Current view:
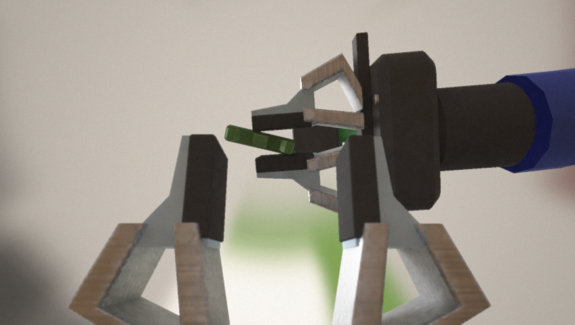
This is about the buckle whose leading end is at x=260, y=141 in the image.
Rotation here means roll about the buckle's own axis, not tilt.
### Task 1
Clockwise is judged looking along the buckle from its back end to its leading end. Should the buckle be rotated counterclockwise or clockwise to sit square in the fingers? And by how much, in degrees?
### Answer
18° clockwise

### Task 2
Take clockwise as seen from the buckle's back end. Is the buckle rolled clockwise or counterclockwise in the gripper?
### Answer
counterclockwise
